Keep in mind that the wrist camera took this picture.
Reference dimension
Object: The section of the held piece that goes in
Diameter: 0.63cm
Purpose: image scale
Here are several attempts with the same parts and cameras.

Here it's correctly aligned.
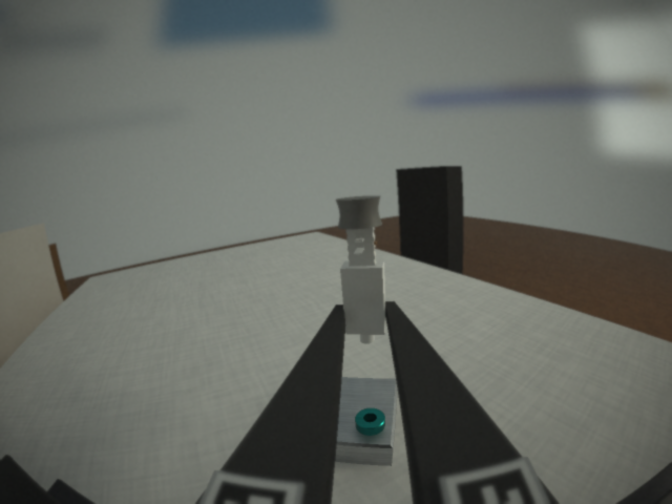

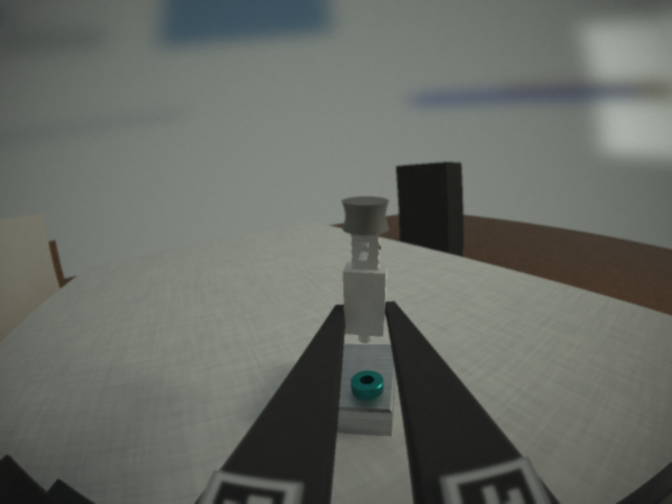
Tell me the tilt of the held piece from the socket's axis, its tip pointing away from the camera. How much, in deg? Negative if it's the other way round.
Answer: 6
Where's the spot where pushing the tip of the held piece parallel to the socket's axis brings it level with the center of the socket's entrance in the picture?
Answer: (367, 379)
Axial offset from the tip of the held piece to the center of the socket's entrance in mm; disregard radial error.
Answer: 23.8 mm

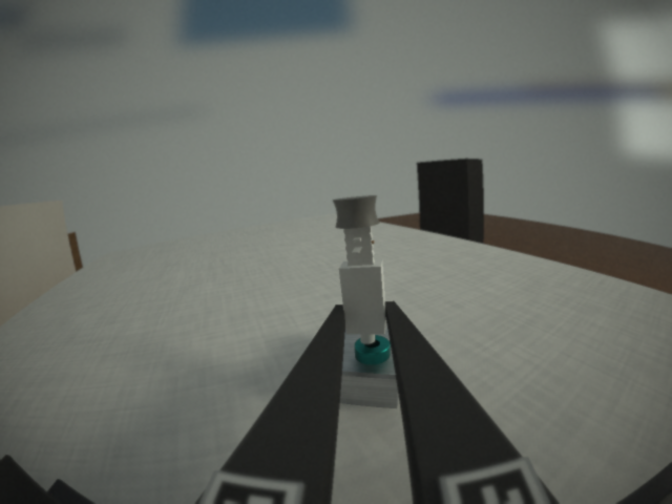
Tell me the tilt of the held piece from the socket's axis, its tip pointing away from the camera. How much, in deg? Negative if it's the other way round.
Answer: -1
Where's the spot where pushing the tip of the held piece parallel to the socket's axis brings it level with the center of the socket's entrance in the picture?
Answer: (368, 344)
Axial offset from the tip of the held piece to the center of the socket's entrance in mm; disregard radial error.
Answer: 2.4 mm
